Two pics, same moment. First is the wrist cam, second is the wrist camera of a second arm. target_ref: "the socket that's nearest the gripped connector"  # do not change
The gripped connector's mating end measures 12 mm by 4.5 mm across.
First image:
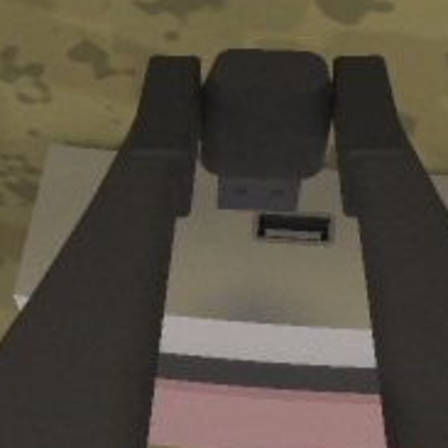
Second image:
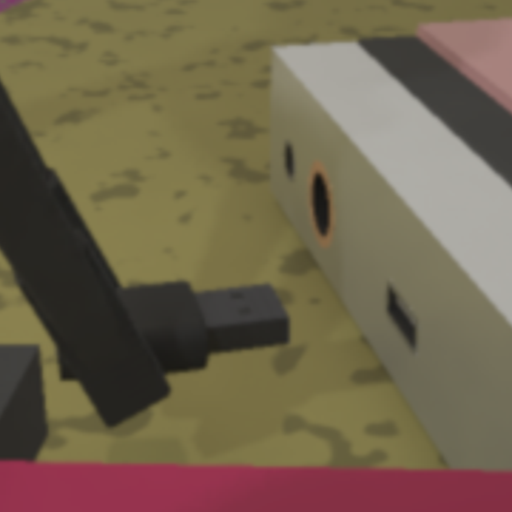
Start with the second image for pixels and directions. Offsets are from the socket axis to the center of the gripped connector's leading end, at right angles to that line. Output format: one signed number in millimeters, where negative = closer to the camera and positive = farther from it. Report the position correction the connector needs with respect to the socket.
9
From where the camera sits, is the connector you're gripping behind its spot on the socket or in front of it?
In front
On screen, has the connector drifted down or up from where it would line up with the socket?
Up
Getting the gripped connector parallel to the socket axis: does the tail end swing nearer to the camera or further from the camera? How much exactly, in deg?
2° nearer
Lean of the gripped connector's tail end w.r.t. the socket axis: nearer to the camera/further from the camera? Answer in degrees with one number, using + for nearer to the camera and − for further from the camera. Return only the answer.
-2
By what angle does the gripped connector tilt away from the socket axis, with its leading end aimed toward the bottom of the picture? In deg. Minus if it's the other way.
0
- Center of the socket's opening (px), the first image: x=293, y=227
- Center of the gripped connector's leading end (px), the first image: x=256, y=199
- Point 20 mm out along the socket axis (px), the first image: x=300, y=167
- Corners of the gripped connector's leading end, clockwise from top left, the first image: x=217, y=185, x=296, y=188, x=296, y=212, x=216, y=210
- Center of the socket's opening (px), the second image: x=401, y=316
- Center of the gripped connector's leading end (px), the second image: x=280, y=312
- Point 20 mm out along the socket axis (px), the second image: x=276, y=332
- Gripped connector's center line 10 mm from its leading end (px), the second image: x=211, y=321
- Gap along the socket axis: 21 mm
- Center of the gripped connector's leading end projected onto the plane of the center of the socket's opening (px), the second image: x=419, y=295
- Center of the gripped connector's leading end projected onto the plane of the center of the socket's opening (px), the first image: x=253, y=260
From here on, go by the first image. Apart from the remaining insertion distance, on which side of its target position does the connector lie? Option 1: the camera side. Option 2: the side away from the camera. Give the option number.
1
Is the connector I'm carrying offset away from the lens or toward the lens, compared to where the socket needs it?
It's offset toward the lens.
